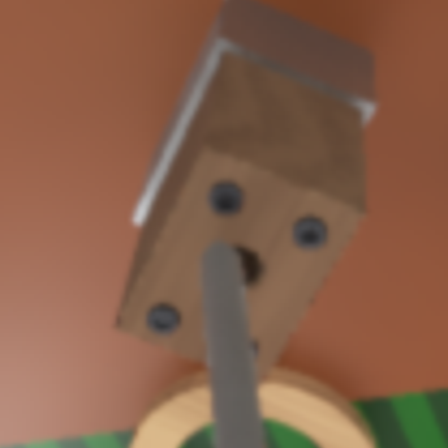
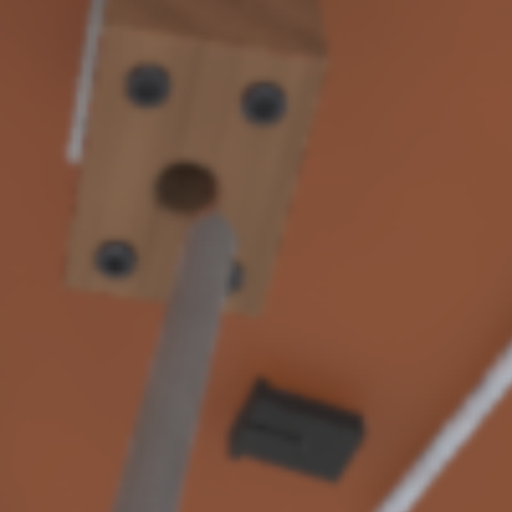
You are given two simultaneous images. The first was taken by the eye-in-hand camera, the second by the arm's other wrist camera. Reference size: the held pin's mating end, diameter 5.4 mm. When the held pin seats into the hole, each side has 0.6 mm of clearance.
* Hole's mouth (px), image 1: (237, 269)
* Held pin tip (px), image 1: (218, 248)
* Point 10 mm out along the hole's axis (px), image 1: (232, 312)
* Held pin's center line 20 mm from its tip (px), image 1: (228, 342)
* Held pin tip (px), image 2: (215, 222)
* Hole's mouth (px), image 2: (185, 191)
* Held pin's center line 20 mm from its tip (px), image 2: (186, 339)
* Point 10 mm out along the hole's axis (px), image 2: (184, 243)
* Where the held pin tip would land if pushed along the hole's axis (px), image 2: (215, 217)
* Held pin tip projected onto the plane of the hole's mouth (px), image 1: (219, 243)
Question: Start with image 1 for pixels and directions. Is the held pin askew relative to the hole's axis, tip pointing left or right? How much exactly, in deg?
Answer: 8° left
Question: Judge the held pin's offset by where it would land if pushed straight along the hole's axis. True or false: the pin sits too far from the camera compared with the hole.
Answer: False
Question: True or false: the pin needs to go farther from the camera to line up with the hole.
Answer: True
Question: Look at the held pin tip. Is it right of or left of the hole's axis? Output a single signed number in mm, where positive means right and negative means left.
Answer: -2.9
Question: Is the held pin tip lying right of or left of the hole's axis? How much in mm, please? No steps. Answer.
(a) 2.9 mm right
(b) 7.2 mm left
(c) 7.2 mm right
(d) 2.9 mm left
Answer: d
